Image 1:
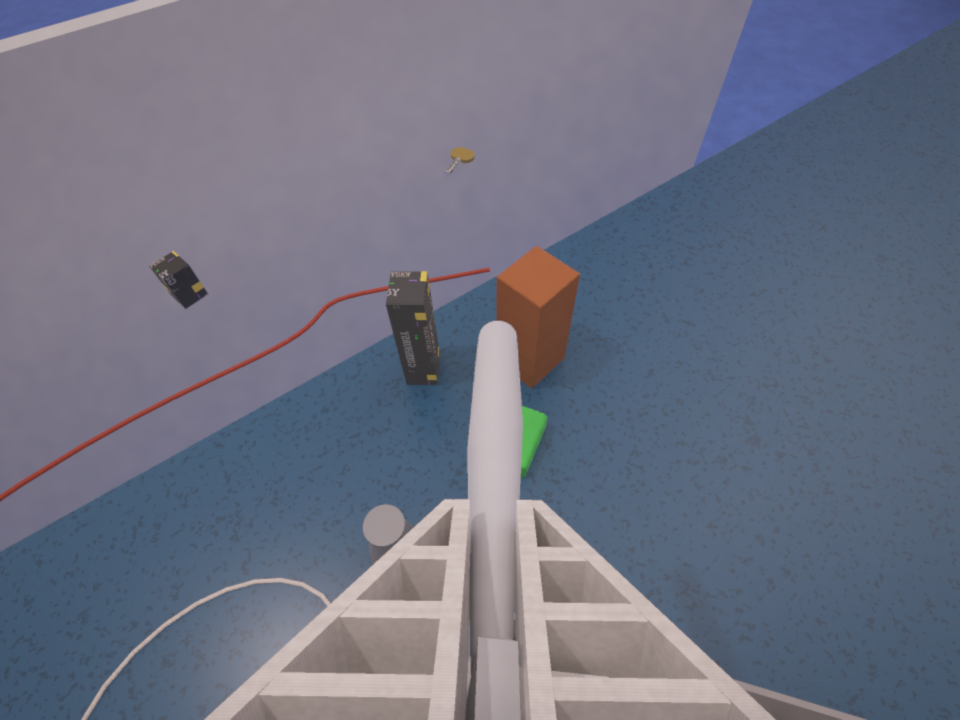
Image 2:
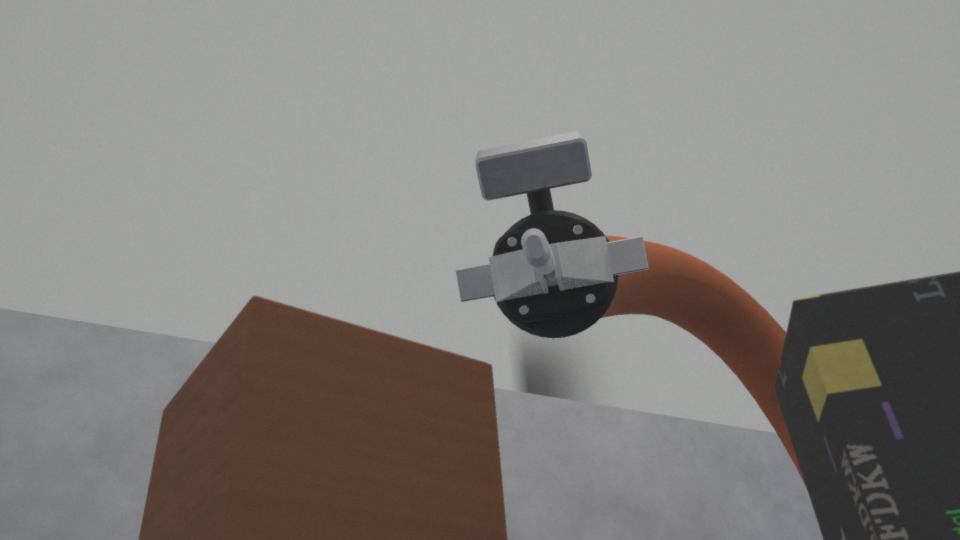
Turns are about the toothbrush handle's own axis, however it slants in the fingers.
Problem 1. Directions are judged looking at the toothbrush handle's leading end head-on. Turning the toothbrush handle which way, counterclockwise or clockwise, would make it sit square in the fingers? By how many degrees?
Clockwise, 7.4°
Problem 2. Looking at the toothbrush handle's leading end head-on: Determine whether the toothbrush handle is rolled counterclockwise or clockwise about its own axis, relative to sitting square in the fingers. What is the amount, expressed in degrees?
Counterclockwise, 7.4°
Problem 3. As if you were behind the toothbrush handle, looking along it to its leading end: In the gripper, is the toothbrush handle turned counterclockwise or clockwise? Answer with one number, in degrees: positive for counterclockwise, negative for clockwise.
-7.4
